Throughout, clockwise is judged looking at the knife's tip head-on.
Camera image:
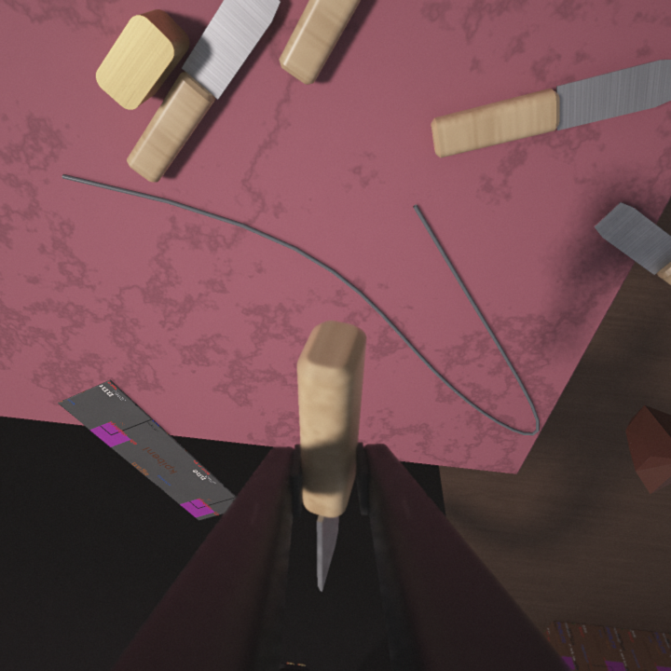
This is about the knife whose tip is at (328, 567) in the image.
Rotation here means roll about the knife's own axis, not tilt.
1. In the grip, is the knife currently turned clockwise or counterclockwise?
Counterclockwise
